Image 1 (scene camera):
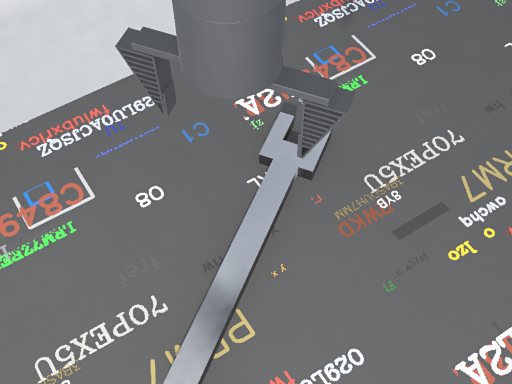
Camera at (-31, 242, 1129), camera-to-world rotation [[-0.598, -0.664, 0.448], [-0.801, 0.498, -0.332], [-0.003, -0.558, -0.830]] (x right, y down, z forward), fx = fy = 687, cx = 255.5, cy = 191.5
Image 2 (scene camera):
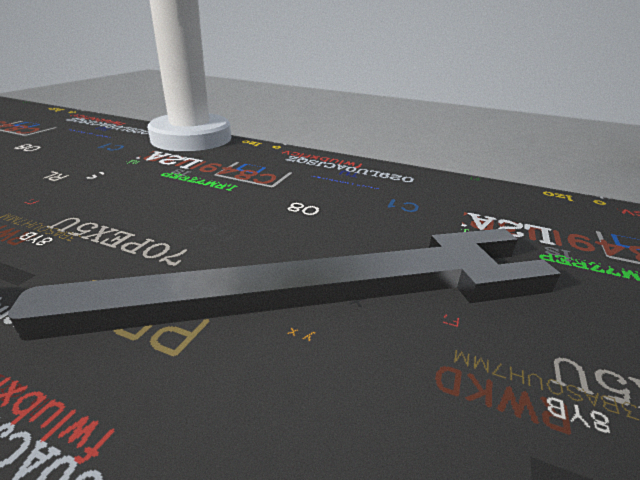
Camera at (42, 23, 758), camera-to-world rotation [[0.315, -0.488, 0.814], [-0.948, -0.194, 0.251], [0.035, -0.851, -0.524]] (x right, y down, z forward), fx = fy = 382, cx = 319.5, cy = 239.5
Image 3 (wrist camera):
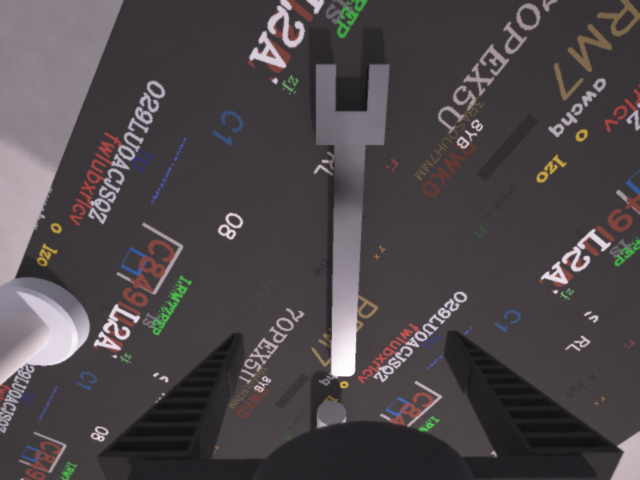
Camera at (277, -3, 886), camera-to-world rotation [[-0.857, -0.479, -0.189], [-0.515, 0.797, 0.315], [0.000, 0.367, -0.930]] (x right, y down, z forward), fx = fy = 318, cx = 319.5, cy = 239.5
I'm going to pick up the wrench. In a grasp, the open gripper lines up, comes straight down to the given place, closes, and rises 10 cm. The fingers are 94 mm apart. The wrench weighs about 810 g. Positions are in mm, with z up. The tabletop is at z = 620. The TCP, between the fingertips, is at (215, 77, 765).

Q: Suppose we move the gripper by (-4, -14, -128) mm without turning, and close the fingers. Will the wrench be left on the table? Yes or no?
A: Yes

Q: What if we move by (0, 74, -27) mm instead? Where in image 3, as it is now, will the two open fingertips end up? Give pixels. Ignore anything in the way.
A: (201, 398) and (352, 397)

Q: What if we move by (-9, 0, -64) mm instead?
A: (277, 284) and (419, 283)

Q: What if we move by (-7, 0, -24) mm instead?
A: (265, 320) and (438, 318)

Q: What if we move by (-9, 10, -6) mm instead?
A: (253, 358) and (441, 356)
